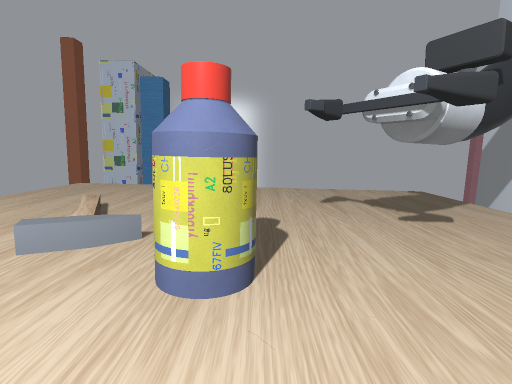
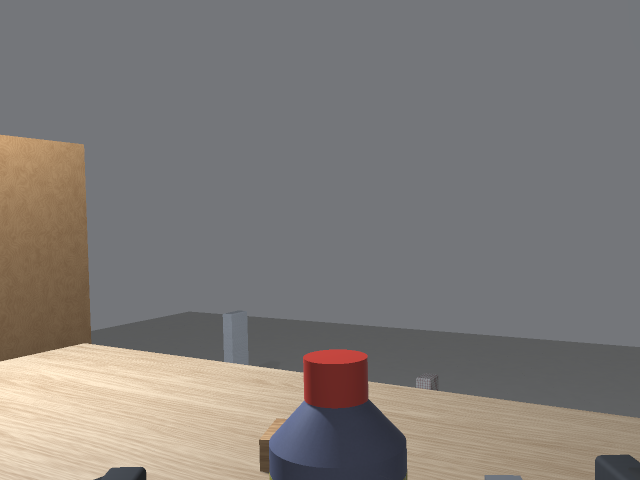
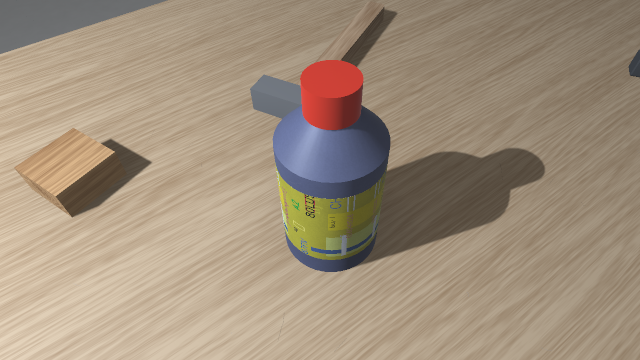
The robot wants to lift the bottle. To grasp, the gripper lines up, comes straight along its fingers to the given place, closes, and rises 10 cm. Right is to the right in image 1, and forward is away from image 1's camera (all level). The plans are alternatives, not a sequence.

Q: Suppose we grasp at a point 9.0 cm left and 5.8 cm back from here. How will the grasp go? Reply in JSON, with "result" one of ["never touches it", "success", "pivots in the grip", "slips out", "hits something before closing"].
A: {"result": "never touches it"}

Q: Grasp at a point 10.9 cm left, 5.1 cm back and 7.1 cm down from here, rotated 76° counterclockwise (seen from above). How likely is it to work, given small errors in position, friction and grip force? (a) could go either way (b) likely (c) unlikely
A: a

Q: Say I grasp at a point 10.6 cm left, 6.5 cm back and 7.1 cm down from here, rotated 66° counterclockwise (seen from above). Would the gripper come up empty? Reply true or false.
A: false

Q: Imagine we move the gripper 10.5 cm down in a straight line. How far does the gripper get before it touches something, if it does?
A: About 8.8 cm

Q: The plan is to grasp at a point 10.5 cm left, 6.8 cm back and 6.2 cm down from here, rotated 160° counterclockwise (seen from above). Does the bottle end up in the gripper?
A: Yes

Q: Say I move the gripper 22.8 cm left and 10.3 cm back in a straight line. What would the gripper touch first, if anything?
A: The bottle

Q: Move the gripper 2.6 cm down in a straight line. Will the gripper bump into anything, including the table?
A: No

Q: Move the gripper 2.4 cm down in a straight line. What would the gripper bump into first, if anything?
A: Nothing

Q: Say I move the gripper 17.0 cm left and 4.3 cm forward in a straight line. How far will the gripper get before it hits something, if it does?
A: All the way
